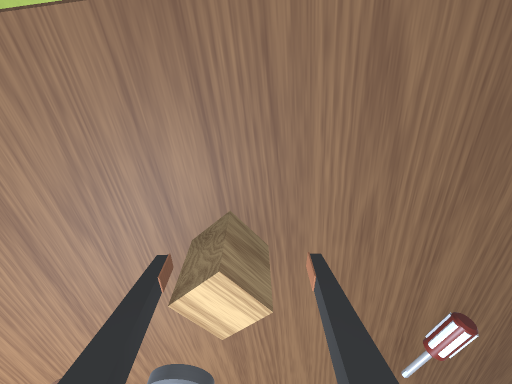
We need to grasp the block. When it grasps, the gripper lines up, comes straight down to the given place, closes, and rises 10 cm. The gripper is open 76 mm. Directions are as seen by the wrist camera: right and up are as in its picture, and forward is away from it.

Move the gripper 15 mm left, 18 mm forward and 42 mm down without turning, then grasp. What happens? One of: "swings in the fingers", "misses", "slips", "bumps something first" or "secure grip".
misses

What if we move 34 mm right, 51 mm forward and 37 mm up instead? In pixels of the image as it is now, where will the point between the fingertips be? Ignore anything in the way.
[287, 194]

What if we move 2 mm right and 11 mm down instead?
[243, 279]

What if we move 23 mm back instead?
[236, 273]

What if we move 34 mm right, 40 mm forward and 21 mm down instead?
[289, 272]

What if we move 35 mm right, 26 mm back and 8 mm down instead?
[313, 294]

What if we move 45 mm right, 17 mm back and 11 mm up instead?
[327, 248]

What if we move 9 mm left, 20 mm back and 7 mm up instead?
[218, 256]
